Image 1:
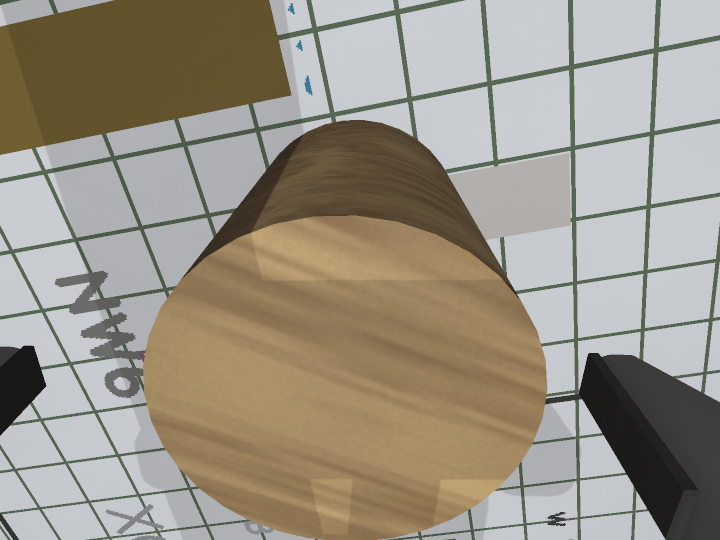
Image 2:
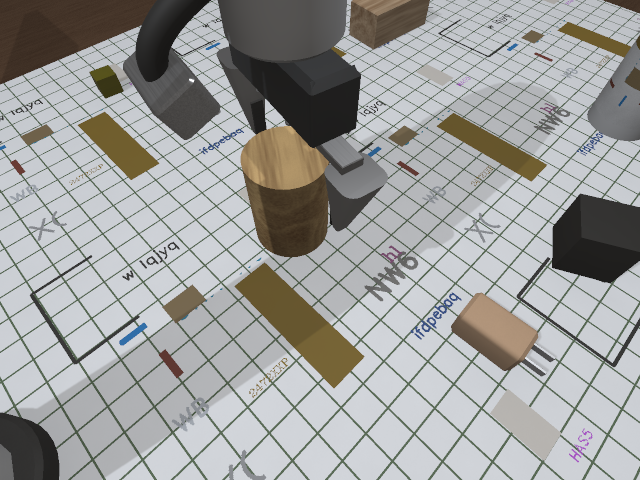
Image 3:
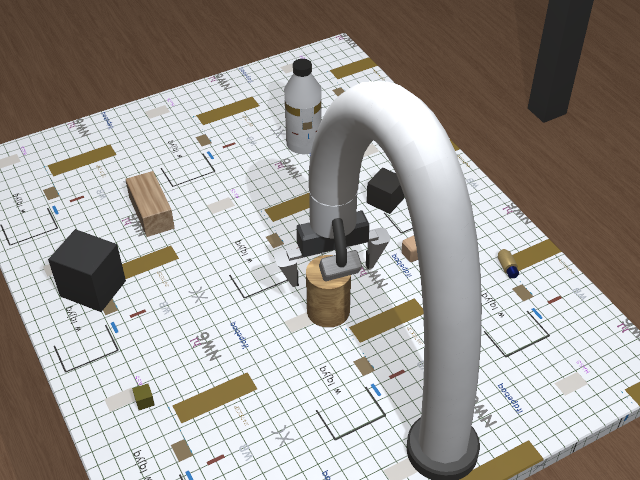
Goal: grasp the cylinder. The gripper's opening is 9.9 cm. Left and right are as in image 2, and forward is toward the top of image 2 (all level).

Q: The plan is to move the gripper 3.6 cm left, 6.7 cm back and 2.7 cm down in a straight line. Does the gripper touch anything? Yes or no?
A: No
